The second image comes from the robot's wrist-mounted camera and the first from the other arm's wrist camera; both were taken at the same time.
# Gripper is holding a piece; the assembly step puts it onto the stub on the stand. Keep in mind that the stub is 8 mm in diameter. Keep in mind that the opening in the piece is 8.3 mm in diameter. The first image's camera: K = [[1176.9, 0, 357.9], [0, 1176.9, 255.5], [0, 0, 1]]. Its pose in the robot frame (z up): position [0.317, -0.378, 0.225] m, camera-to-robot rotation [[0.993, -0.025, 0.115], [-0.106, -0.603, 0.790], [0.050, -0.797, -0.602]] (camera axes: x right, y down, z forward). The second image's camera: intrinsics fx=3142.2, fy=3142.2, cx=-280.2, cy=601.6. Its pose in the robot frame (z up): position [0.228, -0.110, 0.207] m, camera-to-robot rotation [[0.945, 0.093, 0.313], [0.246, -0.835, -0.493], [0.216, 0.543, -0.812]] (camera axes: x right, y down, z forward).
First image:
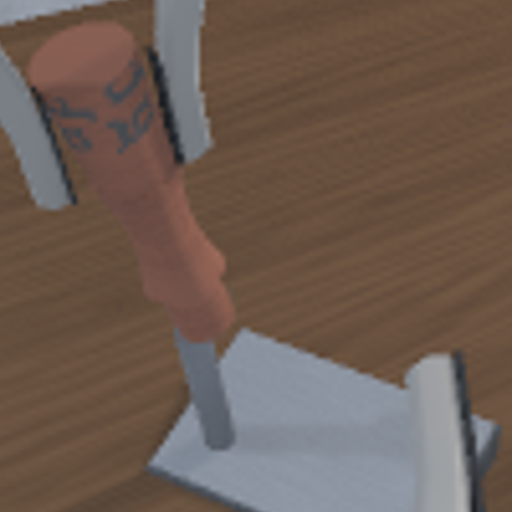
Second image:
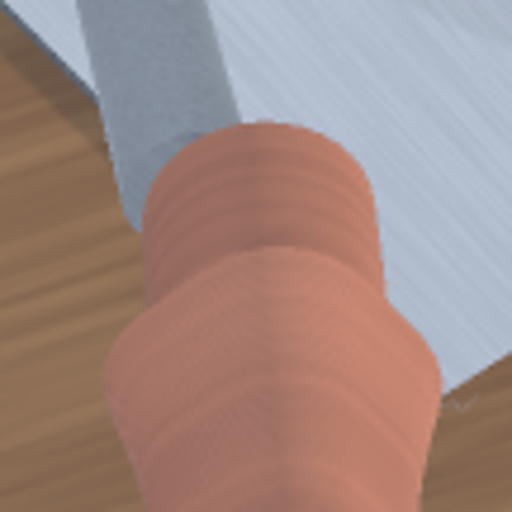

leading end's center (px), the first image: [205, 319]
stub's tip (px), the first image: [191, 330]
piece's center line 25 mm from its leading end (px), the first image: [172, 249]
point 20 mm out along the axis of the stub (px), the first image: [176, 274]
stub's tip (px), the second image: [189, 190]
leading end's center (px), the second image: [258, 216]
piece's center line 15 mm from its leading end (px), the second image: [270, 372]
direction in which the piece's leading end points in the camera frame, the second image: [0.08, -0.66, 0.75]
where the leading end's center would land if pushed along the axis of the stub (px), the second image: [251, 190]
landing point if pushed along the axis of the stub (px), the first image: [207, 326]
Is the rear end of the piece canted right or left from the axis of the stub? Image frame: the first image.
left
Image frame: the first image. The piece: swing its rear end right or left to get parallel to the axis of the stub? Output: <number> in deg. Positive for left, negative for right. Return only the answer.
-7.3
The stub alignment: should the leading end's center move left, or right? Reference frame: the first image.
left
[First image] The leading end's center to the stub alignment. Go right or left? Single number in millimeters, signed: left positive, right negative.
+3.7
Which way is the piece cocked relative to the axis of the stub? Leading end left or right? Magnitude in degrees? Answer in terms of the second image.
6.4 deg right
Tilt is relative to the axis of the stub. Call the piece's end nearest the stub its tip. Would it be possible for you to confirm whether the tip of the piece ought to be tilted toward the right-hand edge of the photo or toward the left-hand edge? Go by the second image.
It ought to be tilted toward the left-hand edge.
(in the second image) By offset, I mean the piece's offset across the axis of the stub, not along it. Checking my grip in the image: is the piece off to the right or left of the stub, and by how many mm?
Right, 3.4 mm
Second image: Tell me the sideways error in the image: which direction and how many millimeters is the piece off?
Right, 3.4 mm
